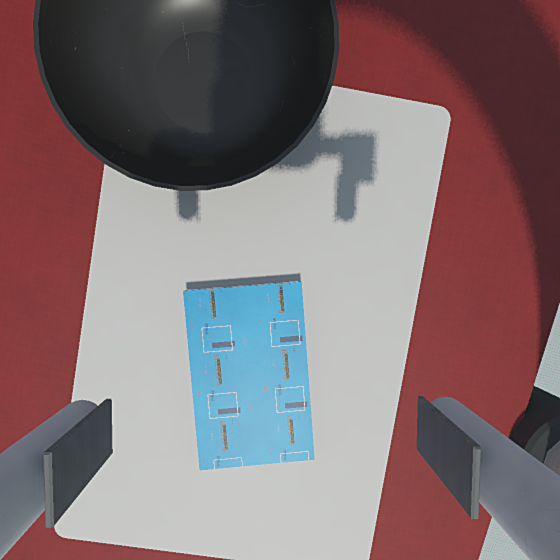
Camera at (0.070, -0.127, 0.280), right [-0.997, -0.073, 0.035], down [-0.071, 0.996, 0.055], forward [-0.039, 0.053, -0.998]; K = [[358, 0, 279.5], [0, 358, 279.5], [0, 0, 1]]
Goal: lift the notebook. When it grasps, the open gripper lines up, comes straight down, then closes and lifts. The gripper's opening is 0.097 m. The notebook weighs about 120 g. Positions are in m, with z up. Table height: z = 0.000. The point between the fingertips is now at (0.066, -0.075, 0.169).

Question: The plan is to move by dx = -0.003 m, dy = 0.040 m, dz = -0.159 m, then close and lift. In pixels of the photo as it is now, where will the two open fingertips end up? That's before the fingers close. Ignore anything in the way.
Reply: (204, 380) and (330, 379)

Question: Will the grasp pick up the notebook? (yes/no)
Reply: no
